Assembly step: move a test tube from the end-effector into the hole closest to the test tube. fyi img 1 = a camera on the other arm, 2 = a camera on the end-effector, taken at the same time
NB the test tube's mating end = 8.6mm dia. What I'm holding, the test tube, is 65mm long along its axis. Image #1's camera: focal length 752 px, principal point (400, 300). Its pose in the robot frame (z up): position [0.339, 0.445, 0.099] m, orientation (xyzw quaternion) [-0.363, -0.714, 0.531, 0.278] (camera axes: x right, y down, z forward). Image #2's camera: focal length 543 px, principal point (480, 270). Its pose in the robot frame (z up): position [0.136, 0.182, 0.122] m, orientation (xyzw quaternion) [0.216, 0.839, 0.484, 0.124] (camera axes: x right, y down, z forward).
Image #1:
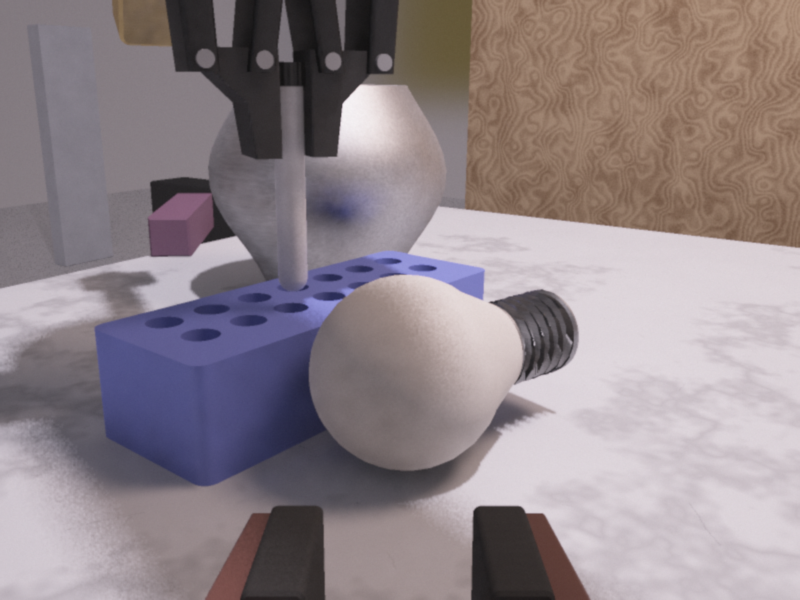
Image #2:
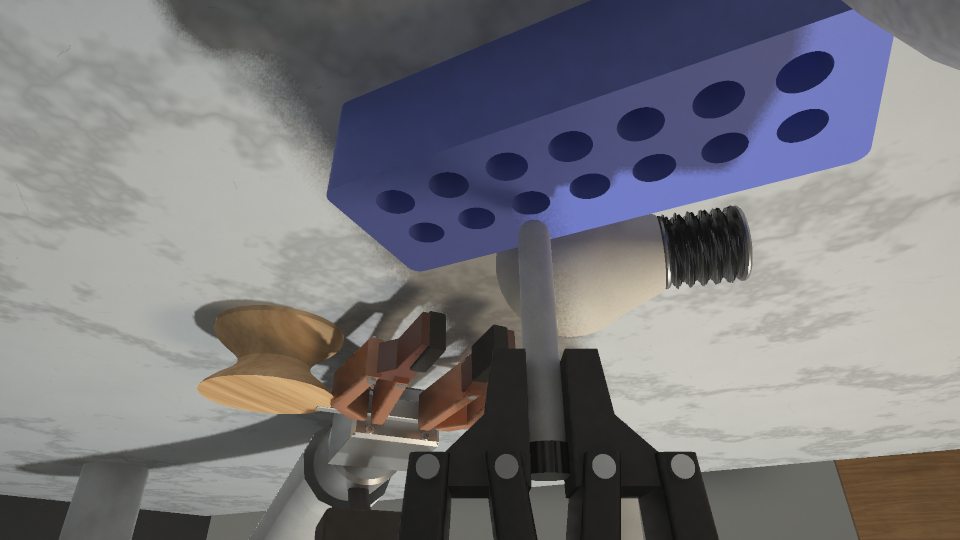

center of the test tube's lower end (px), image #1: (293, 290)
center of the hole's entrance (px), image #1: (291, 307)
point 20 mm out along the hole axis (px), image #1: (289, 242)
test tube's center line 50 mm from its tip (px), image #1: (288, 118)
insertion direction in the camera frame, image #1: [-0.01, 0.96, 0.28]
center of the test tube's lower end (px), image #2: (533, 222)
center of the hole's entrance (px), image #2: (530, 203)
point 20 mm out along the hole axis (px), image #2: (534, 266)
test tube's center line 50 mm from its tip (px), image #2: (544, 406)
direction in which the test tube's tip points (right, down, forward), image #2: [0.00, -0.87, 0.50]
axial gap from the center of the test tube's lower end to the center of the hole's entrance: 5.6 mm
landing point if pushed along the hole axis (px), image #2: (532, 206)
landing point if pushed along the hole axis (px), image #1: (293, 308)
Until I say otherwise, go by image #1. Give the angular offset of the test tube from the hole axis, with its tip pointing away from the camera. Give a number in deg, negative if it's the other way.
0.0
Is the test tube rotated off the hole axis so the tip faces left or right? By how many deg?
0.0°
